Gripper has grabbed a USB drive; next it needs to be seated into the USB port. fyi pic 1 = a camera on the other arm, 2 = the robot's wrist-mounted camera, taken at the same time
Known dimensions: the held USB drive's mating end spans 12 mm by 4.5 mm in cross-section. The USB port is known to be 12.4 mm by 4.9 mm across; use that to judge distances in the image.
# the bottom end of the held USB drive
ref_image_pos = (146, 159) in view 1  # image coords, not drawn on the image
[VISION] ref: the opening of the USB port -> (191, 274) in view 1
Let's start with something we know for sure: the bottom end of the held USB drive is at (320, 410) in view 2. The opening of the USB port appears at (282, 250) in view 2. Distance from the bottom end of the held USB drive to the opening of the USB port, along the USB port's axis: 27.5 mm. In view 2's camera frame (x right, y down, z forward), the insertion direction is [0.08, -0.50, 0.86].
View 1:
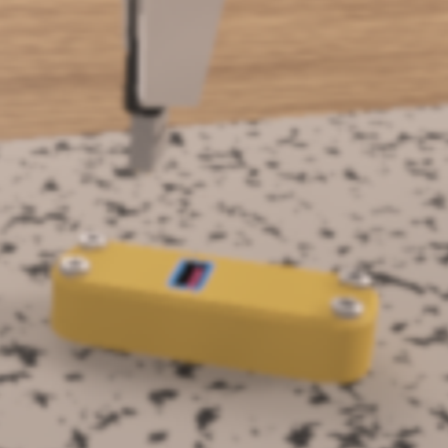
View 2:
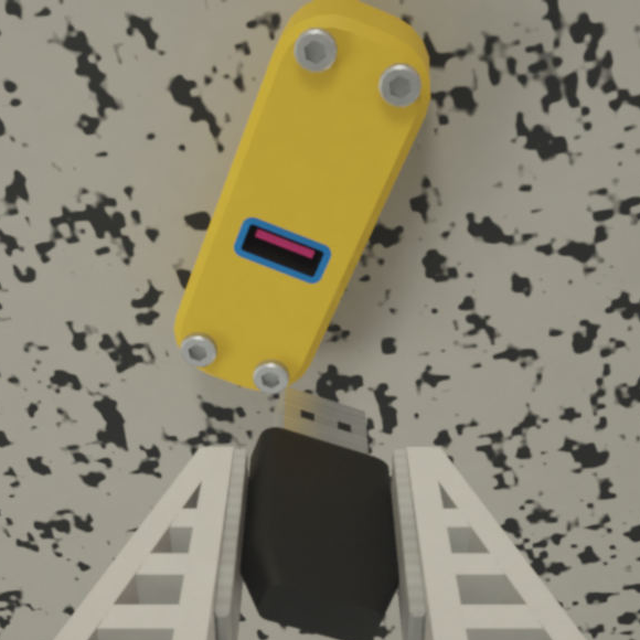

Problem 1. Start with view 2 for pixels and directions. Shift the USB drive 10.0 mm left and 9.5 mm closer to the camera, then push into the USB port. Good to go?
No. Swing the USB drive's back end 4 deg left, pivoting on its tip. Then make that move, and push it straight in.
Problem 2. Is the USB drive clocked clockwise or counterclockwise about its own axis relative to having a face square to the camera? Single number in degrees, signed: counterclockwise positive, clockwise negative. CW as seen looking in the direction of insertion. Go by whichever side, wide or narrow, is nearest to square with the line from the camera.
-21
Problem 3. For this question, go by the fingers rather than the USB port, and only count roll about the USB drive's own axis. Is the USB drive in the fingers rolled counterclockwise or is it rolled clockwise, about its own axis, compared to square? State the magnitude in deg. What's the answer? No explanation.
21 deg clockwise
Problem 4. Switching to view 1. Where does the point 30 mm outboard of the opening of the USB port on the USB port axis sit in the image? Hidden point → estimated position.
(200, 132)
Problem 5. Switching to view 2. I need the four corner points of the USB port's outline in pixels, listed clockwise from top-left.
(250, 223), (324, 252), (313, 277), (240, 249)
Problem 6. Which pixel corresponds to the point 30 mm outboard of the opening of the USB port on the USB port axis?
(256, 348)
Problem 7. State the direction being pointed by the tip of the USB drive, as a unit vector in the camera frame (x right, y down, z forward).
[0.00, -0.49, 0.87]
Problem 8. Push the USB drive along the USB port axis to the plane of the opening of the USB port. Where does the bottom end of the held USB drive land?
(333, 314)
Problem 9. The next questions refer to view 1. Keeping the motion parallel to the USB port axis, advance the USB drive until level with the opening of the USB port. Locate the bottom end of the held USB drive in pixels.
(140, 293)
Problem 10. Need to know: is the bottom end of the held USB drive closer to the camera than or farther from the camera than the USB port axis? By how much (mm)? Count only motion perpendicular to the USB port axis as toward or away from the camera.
9.8 mm closer
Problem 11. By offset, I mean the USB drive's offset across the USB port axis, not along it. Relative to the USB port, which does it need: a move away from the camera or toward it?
away
